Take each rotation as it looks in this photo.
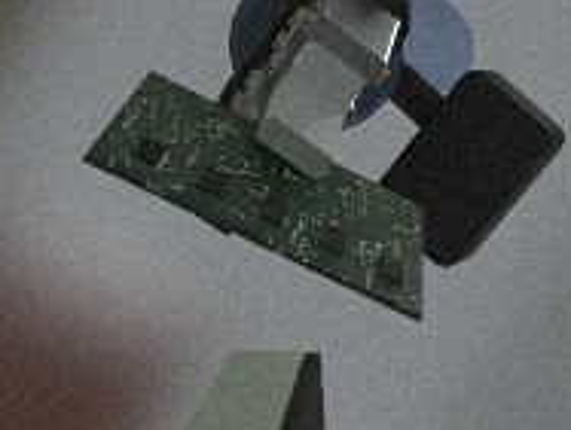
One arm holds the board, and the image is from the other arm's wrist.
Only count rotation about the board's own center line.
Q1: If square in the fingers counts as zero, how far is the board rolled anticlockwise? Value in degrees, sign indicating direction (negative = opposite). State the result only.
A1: +9
